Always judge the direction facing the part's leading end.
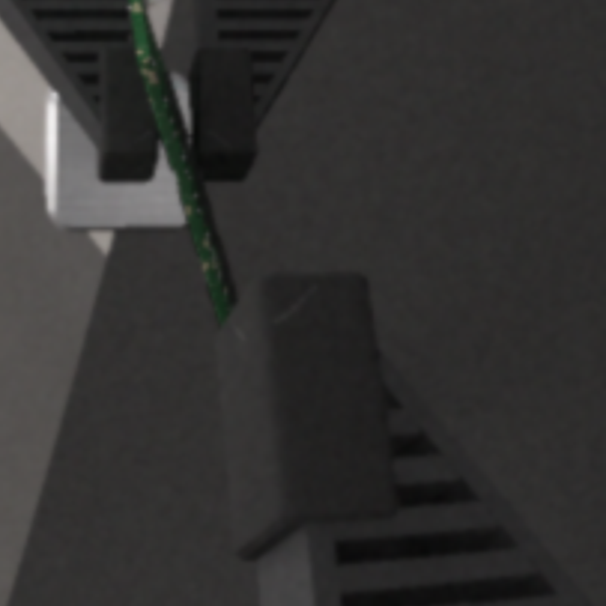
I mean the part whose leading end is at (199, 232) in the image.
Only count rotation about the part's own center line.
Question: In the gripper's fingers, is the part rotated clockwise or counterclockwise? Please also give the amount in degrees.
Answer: 19 degrees counterclockwise

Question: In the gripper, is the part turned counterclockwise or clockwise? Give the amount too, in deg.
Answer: 19 degrees counterclockwise
